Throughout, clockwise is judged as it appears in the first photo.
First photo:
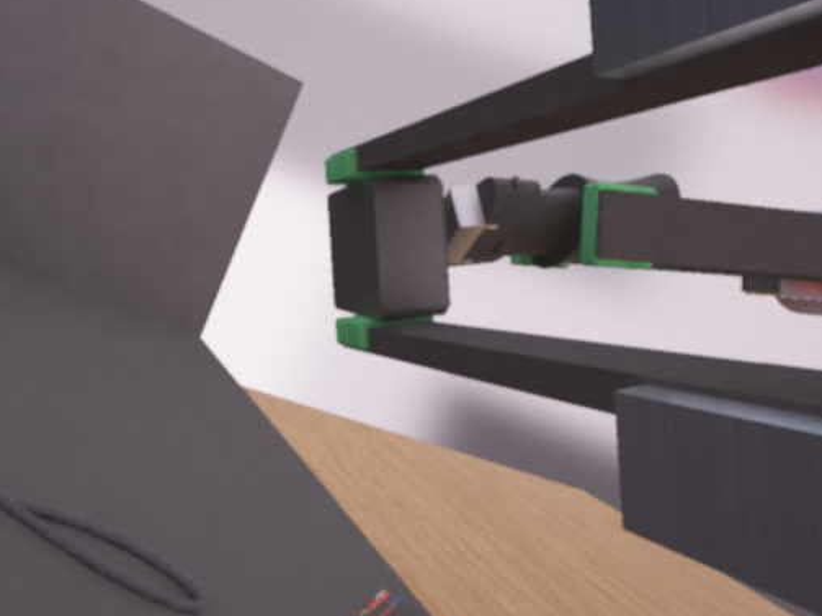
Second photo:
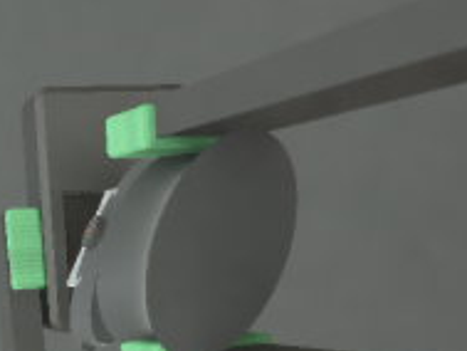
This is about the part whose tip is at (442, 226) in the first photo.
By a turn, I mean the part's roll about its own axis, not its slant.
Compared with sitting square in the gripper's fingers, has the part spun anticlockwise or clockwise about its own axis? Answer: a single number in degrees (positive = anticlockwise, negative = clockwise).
28

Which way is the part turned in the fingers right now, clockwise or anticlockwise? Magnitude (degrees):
Anticlockwise, 28 degrees
